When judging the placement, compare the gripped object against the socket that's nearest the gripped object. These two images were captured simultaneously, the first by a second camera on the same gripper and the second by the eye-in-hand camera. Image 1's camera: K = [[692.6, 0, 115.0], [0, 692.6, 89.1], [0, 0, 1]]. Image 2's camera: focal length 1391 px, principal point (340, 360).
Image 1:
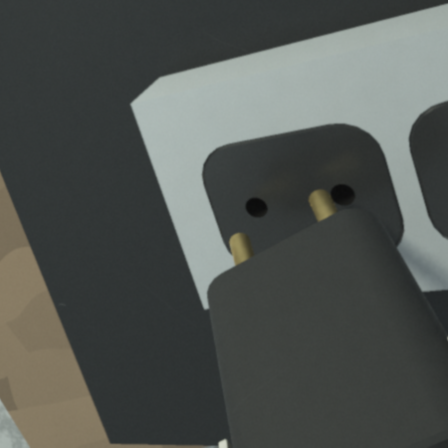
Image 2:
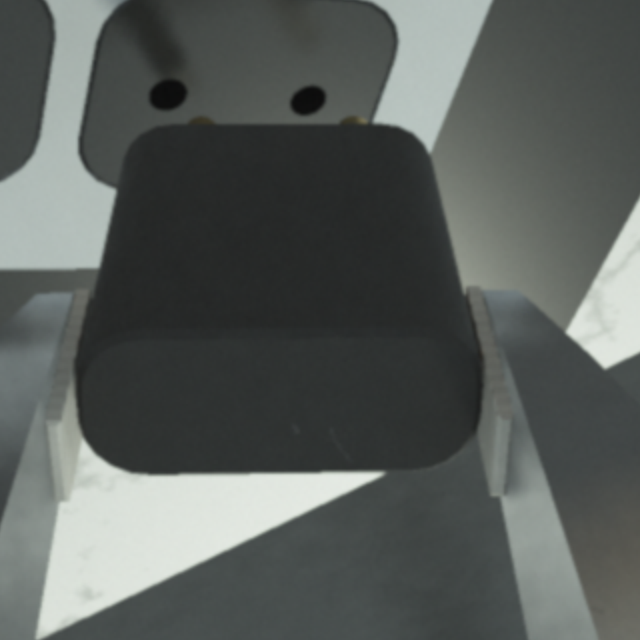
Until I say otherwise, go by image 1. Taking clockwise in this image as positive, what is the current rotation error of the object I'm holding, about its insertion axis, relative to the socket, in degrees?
-13°

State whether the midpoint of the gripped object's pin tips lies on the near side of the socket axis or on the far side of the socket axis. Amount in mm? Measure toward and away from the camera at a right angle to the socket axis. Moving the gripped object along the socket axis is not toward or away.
Far side, 1.9 mm

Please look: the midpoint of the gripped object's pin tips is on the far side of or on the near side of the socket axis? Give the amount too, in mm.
Far side, 1.9 mm

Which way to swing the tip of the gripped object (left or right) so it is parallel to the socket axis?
Right

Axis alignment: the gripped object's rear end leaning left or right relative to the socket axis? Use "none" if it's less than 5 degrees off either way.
Right

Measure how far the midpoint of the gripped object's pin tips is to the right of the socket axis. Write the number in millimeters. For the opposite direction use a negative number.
-2.6

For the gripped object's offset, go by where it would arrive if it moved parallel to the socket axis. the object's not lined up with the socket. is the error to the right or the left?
to the left

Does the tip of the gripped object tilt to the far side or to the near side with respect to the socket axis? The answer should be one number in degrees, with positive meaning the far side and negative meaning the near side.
-1
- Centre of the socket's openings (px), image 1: (298, 201)
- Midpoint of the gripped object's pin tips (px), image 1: (278, 218)
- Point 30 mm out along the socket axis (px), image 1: (272, 277)
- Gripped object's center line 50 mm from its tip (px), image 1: (352, 424)
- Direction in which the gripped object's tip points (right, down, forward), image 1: [0.00, -0.43, 0.90]
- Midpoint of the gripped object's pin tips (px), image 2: (277, 130)
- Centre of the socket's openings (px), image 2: (239, 98)
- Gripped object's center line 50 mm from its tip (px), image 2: (279, 335)
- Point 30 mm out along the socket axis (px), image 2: (306, 259)
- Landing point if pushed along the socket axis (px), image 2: (263, 97)
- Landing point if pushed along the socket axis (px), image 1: (284, 204)
